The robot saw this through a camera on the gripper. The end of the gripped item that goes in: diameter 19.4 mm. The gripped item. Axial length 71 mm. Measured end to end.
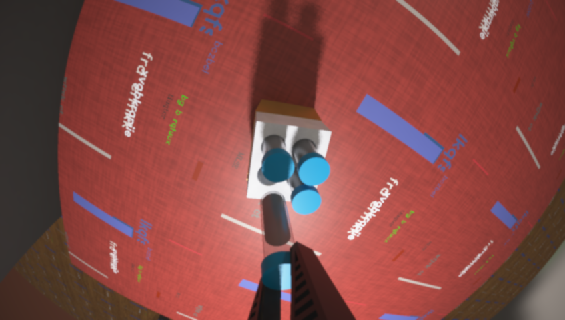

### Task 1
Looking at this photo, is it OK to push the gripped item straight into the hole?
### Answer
Yes. It's lined up and straight, so push it straight in.
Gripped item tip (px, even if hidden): (272, 201)
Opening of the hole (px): (268, 175)
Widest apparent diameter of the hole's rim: 24 px
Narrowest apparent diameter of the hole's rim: 21 px
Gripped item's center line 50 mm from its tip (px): (279, 249)
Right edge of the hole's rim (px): (280, 173)
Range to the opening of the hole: 21.4 cm
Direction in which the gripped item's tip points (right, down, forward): [-0.11, -0.42, 0.90]
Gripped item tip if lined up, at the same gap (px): (272, 200)
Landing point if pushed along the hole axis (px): (269, 175)
